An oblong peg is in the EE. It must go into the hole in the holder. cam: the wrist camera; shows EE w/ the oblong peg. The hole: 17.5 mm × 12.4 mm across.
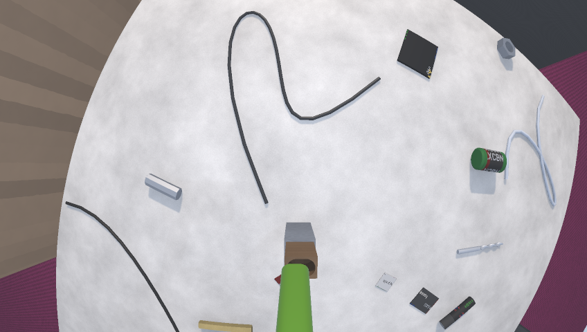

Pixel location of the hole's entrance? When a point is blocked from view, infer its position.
(301, 268)
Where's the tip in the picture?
(295, 270)
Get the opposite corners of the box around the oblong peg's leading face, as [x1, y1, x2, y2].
[283, 264, 306, 276]
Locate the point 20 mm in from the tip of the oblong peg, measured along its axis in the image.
(294, 291)
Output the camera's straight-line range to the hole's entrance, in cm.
15.7 cm
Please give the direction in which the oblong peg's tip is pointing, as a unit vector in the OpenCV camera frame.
[0.01, -0.20, 0.98]
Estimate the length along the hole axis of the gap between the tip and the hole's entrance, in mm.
4
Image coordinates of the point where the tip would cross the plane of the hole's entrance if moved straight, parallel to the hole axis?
(295, 268)
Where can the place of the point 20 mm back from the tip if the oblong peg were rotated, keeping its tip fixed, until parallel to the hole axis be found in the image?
(295, 285)
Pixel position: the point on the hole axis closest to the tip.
(301, 270)
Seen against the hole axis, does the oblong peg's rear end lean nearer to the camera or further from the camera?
Further
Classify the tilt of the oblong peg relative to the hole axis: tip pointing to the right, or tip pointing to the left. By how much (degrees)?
1 degree right
